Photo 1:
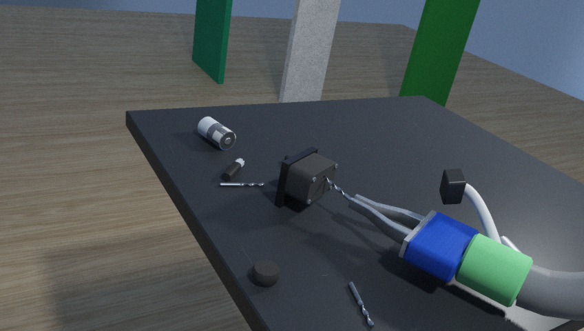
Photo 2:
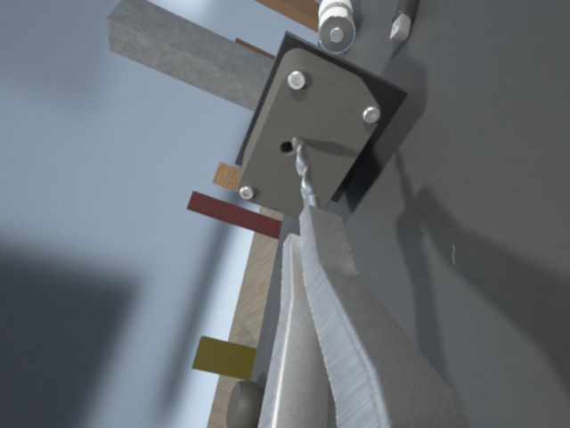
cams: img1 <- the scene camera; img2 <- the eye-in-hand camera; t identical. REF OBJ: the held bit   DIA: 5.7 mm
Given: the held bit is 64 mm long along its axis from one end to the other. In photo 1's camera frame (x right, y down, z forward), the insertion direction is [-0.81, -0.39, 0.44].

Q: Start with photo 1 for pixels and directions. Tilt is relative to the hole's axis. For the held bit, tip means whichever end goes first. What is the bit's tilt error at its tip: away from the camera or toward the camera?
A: The tip is off by 2° away from the camera.

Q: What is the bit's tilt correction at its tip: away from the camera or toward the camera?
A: The tip needs 2° toward the camera.

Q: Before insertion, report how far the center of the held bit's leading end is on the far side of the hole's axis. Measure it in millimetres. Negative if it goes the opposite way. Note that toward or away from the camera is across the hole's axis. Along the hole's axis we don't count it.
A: 6.0

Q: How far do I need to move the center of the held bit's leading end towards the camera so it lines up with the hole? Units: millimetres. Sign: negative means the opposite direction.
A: 6.0

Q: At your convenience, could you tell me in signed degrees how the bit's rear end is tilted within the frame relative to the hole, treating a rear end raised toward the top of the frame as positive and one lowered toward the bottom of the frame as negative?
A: -14°

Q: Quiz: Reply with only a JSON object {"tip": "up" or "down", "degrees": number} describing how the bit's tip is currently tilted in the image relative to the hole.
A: {"tip": "up", "degrees": 14}
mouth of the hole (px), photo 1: (323, 178)
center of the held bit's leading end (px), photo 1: (325, 178)
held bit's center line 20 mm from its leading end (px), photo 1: (336, 187)
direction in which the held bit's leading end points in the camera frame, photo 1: [-0.66, -0.59, 0.46]
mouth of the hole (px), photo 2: (287, 148)
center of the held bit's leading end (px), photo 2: (297, 140)
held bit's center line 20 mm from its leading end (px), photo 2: (304, 171)
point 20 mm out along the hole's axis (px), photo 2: (288, 170)
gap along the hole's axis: 0.7 mm
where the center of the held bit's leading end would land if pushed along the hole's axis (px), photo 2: (297, 139)
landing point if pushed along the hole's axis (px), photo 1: (325, 178)

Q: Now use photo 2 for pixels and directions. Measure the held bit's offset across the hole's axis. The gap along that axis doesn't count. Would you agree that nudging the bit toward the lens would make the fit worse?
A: Yes

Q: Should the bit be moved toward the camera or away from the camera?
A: away from the camera
